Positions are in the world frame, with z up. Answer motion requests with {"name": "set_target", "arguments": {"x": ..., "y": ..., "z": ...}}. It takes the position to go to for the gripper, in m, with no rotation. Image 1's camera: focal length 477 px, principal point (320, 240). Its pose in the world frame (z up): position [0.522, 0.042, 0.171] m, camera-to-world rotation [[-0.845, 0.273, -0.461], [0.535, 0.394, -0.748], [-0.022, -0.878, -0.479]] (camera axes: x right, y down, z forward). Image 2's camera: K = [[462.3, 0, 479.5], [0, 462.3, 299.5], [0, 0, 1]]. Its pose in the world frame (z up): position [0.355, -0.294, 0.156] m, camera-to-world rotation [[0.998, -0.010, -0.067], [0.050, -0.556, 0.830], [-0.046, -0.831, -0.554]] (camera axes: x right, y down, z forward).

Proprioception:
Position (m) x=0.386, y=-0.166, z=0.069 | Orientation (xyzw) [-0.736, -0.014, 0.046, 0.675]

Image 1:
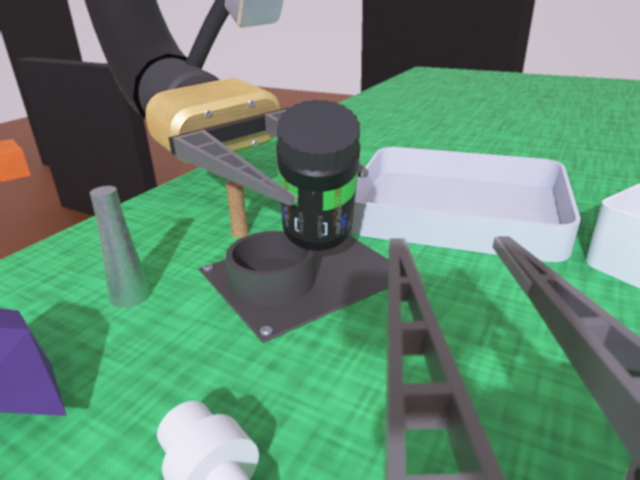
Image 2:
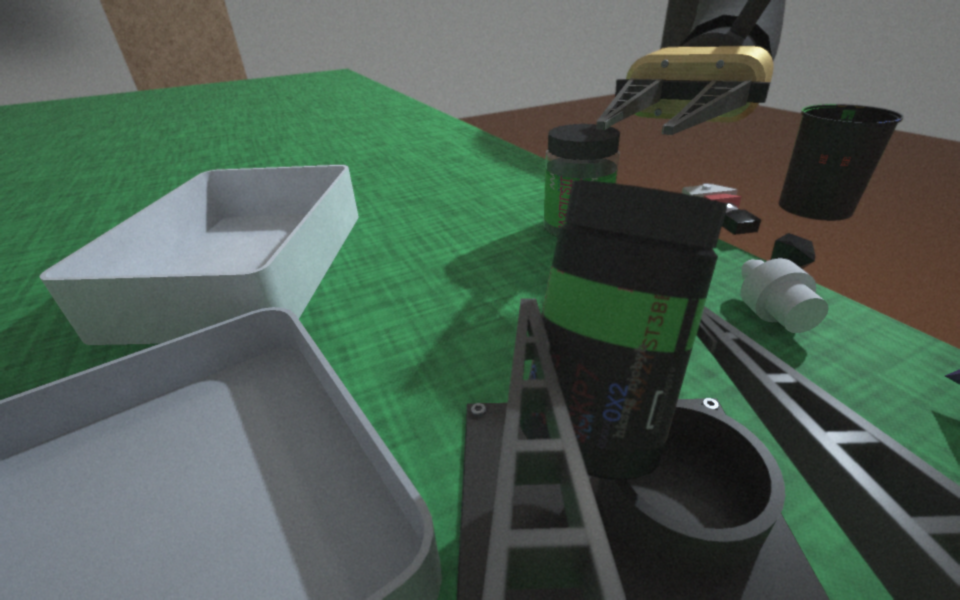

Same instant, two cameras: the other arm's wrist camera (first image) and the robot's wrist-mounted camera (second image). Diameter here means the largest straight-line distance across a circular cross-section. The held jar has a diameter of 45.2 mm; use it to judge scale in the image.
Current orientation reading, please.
[-0.736, -0.014, 0.046, 0.675]

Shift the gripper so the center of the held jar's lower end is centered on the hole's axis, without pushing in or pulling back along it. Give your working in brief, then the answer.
Now at x=0.386, y=-0.166, z=0.069
Move by x=0.034, y=0.000, z=0.000
x: 0.386 + 0.034 = 0.420
y: -0.166 + 0.000 = -0.166
z: 0.069 + 0.000 = 0.069
Answer: {"name": "set_target", "arguments": {"x": 0.420, "y": -0.166, "z": 0.069}}
